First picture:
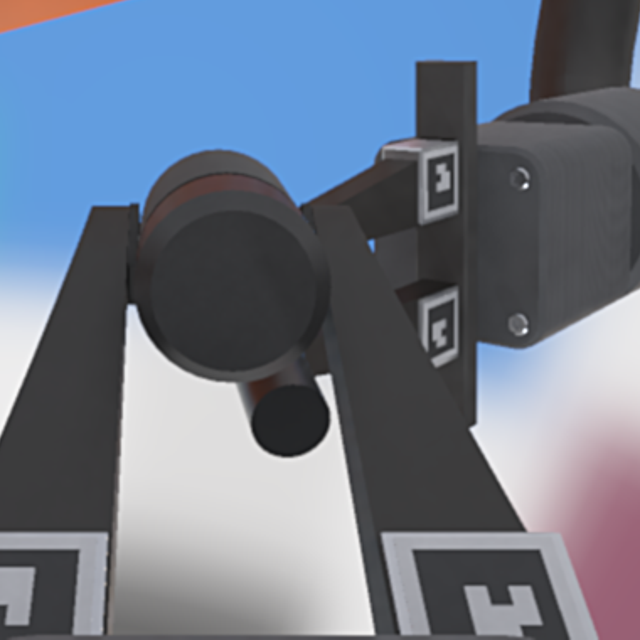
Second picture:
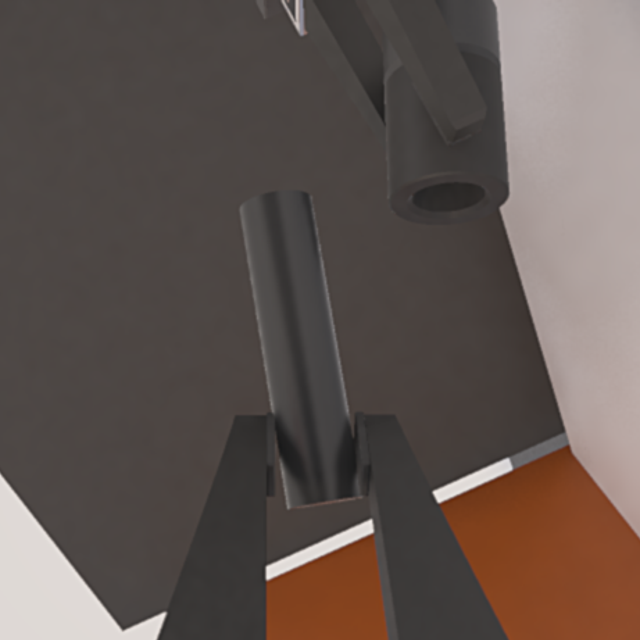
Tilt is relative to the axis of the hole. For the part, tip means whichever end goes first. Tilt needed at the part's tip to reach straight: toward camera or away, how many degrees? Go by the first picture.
Toward, 9.8°
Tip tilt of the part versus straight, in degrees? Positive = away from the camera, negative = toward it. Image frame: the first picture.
+9.8°
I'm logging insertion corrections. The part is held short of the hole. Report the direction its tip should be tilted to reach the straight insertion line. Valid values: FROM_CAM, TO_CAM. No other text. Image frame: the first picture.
TO_CAM
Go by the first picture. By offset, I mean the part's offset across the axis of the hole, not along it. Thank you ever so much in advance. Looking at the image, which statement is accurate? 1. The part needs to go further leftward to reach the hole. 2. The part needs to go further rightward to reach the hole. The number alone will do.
1
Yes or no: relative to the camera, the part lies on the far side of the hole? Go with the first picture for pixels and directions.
Yes
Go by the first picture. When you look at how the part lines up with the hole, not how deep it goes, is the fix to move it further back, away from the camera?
No
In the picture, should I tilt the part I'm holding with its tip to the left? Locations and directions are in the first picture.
Yes
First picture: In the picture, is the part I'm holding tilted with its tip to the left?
No
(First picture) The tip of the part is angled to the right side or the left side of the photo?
It is angled to the right side.
